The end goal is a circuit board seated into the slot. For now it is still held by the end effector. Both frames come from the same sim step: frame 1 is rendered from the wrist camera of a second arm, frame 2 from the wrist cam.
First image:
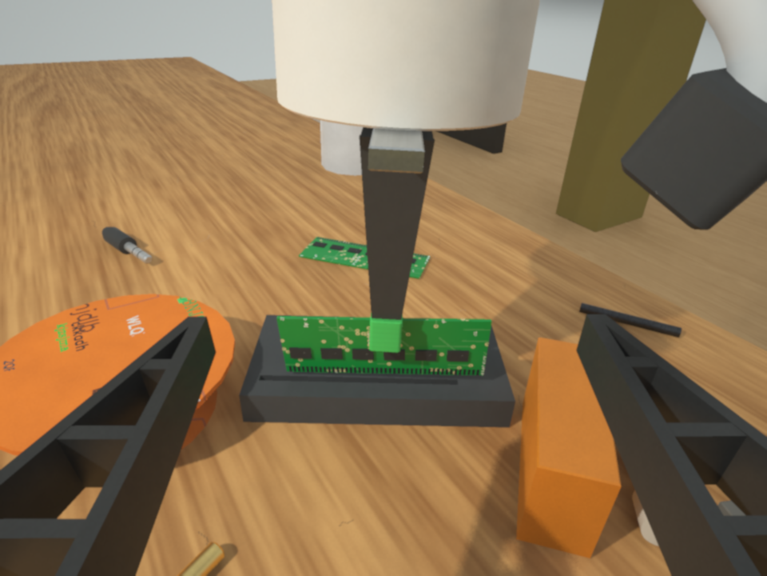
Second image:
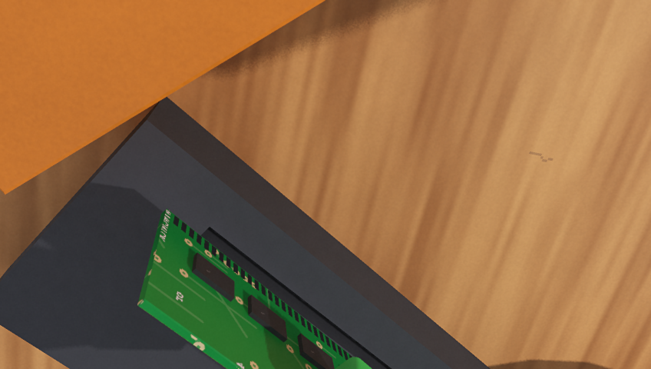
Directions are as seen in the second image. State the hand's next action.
Swing the circuit board's tail end 6° left and 2° away from the camera, pivoting on its leading end. Roll it 2° counterclockwise, as seen from its tail end. Move the circuit board 0.79 cm right and 0.86 cm away from the camera. Then guide it straight in.
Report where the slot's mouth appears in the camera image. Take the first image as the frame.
(359, 379)
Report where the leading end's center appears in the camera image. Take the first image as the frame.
(384, 372)
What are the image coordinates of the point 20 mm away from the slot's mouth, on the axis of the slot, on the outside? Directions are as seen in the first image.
(359, 346)
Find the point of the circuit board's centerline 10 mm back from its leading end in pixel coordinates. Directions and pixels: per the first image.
(384, 357)
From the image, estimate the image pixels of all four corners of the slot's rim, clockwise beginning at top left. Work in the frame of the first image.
(261, 375), (456, 379), (457, 384), (259, 380)
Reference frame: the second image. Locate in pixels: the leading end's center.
(319, 334)
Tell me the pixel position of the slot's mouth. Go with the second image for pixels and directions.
(354, 348)
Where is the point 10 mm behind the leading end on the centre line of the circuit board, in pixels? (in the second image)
(325, 362)
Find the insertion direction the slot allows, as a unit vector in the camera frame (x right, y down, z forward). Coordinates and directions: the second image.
[-0.03, -0.42, 0.91]
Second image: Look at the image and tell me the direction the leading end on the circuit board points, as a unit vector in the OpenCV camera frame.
[-0.14, -0.37, 0.92]
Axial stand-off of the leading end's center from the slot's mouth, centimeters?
0.49 cm
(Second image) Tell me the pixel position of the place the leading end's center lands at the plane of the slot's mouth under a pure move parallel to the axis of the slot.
(319, 321)
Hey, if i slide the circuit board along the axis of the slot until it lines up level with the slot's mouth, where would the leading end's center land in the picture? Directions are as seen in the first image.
(384, 380)
